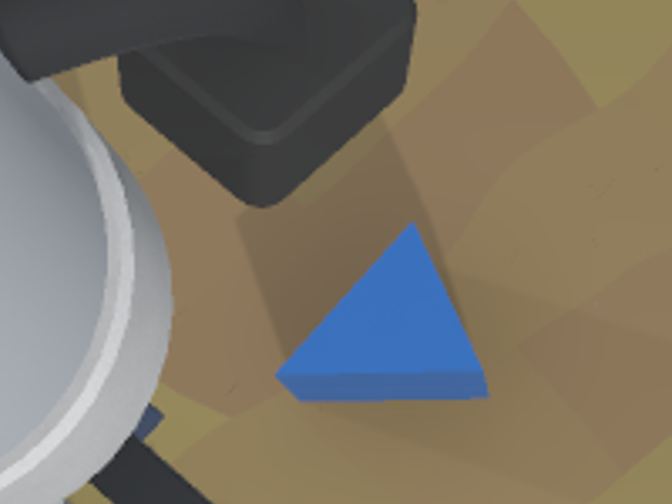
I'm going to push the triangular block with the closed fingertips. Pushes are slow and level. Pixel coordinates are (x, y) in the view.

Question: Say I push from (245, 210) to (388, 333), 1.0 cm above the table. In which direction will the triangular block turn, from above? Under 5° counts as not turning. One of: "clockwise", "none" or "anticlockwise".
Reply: none
